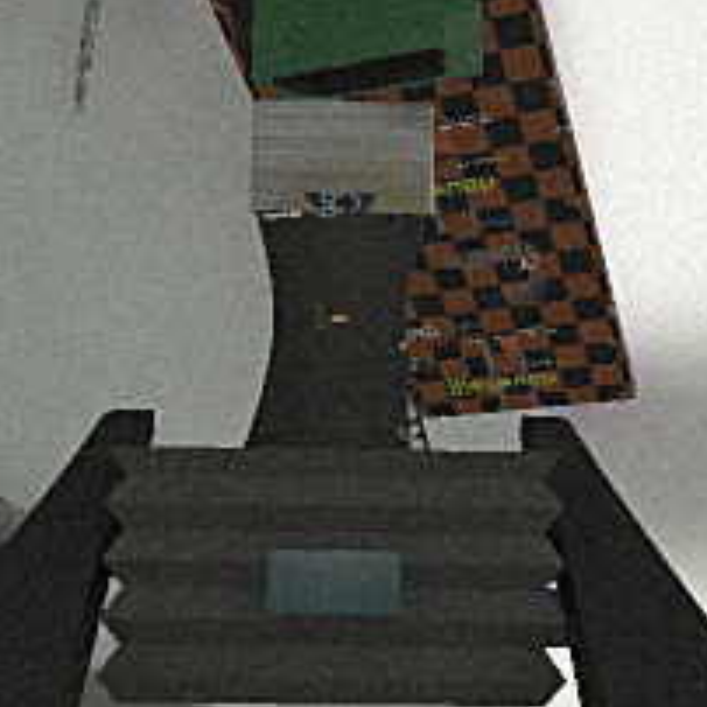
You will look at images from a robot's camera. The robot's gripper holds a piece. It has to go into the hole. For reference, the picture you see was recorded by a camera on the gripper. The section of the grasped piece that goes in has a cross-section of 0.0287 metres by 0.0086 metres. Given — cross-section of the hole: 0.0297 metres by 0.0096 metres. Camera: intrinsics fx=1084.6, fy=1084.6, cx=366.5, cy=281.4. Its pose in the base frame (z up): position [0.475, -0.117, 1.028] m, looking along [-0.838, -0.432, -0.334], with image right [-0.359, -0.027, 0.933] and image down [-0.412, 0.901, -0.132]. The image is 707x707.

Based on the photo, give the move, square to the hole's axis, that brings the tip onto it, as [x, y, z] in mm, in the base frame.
[0.7, 0.6, 4.0]
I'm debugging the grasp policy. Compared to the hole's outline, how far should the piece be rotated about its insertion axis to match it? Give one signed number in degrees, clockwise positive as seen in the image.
-31°
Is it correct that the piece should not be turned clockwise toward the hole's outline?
Yes
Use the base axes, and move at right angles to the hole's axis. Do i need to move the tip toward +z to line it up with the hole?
Yes
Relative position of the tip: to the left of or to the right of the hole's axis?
Left
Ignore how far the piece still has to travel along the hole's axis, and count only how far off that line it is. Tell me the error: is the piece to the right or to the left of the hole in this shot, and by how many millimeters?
To the left, 3.4 millimeters
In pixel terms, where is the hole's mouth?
(365, 76)
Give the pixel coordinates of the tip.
(343, 109)
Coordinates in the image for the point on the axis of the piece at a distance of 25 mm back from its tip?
(340, 260)
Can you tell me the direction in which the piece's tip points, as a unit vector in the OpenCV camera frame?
[0.01, -0.99, 0.17]
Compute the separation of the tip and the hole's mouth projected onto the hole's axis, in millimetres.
4.7
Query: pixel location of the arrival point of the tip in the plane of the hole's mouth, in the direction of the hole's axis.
(344, 81)
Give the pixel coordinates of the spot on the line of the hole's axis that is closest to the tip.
(365, 104)
